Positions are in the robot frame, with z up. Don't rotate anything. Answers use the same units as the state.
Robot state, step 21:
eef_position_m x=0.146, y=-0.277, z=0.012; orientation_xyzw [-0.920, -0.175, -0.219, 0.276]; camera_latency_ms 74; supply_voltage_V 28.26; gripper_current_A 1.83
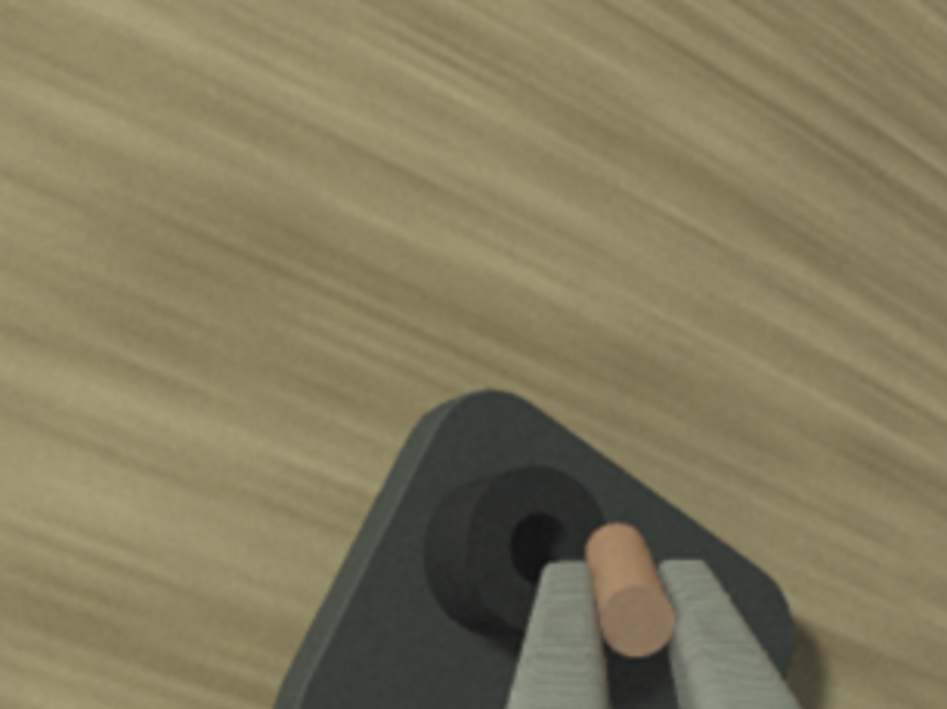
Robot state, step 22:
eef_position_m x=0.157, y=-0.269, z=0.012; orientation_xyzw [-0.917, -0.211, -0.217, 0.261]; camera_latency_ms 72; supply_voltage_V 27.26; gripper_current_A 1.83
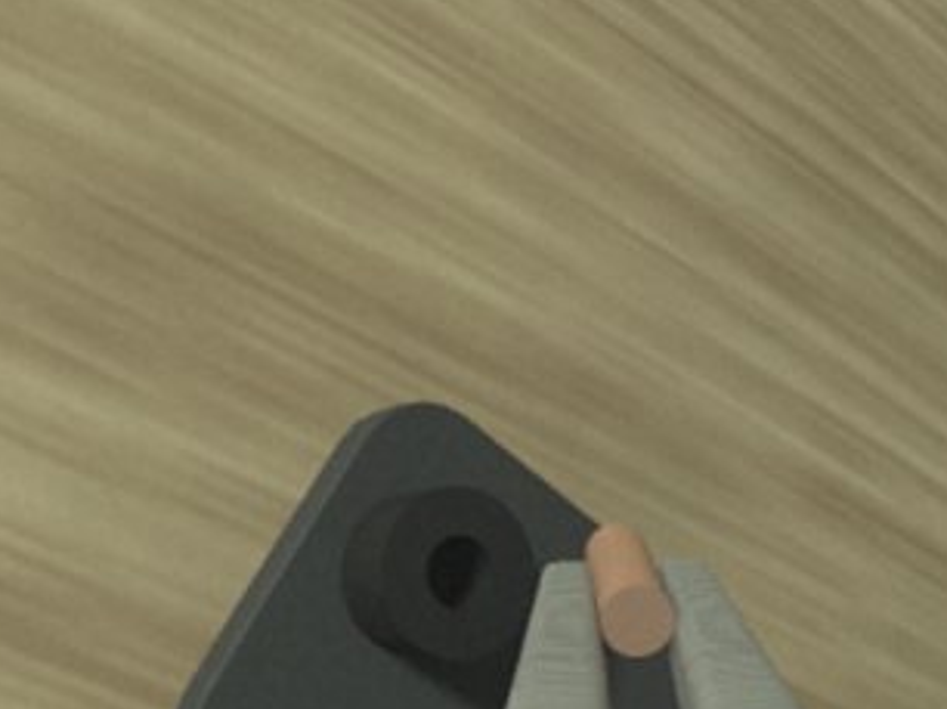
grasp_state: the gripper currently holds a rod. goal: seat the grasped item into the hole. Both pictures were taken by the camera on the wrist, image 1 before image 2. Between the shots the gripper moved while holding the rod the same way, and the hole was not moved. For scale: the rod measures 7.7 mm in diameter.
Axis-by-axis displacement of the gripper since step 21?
x=0.011, y=0.008, z=0.000
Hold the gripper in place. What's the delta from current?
x=0.000, y=0.000, z=0.000
